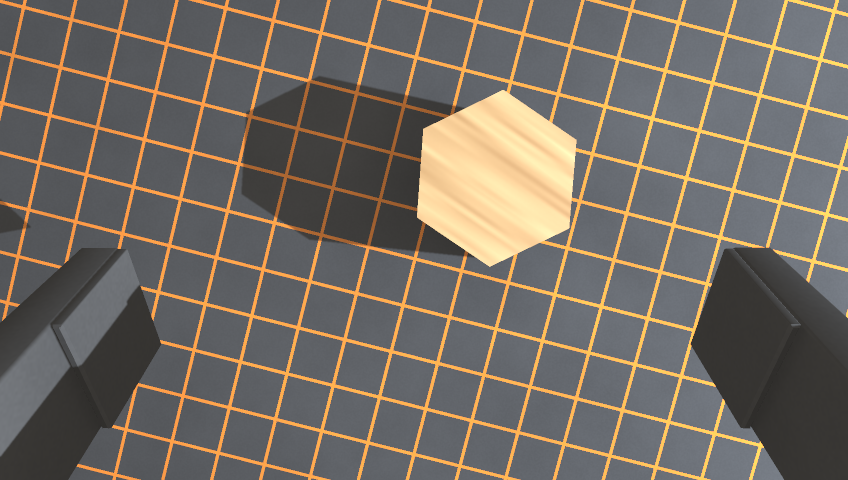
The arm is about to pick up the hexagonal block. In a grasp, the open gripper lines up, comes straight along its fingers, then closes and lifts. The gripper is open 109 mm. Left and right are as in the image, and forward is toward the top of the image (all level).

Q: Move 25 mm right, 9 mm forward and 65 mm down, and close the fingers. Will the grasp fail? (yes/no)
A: yes
